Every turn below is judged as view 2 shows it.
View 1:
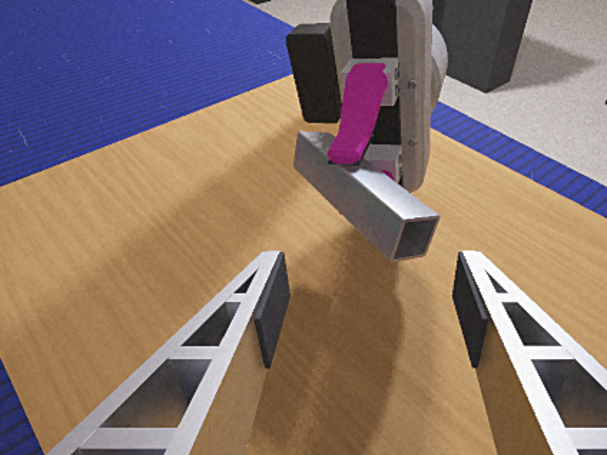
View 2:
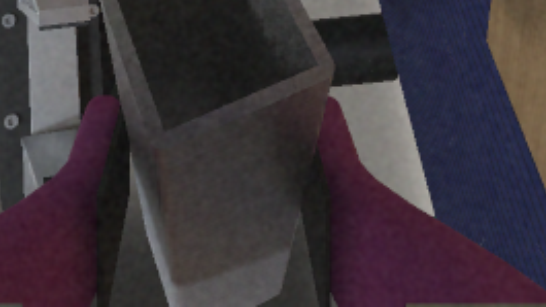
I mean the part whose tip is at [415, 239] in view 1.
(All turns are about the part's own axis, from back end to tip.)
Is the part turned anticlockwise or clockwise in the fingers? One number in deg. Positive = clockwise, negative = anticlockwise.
-22.8
